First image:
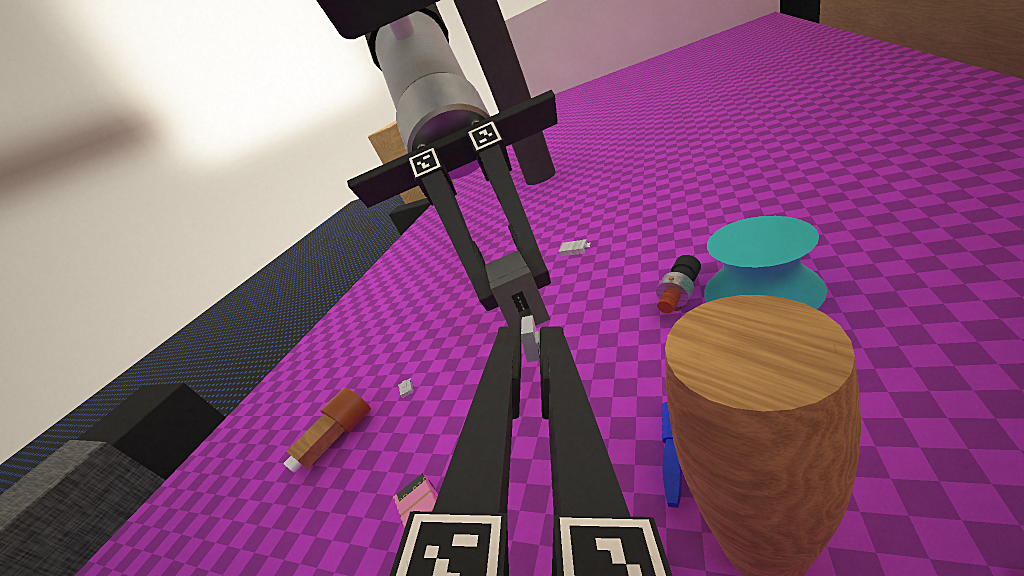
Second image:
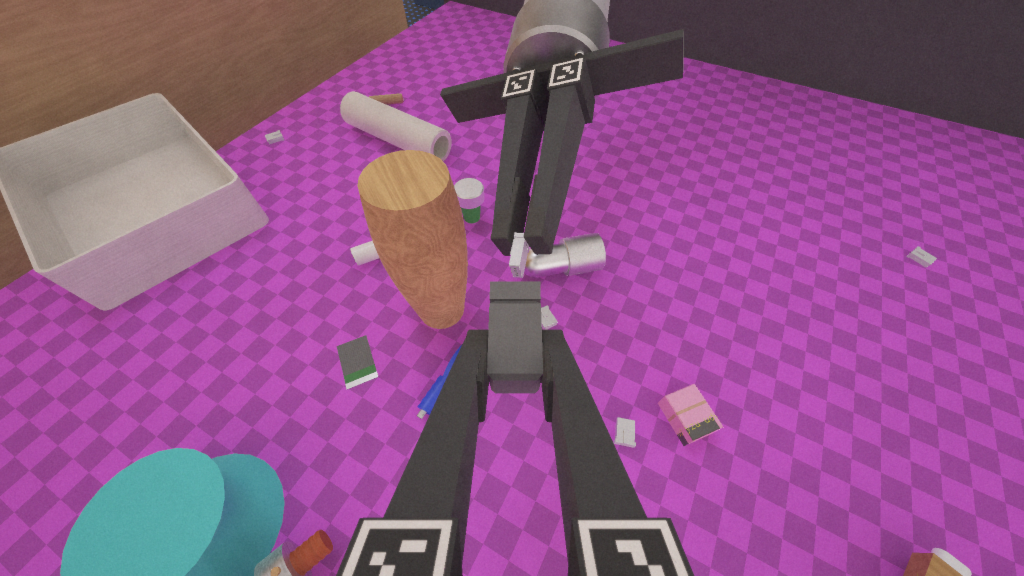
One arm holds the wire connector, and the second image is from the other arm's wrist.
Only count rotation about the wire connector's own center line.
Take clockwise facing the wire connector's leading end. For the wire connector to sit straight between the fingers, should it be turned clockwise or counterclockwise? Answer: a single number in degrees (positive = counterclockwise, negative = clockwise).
12.8
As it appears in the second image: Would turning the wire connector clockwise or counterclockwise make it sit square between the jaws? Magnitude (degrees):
counterclockwise, 12.8°
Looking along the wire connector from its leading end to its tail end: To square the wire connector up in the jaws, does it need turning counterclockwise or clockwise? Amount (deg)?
counterclockwise, 12.8°
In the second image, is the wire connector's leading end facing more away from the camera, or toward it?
toward
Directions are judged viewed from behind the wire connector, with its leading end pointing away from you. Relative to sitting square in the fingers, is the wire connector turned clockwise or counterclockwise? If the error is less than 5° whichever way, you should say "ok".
counterclockwise
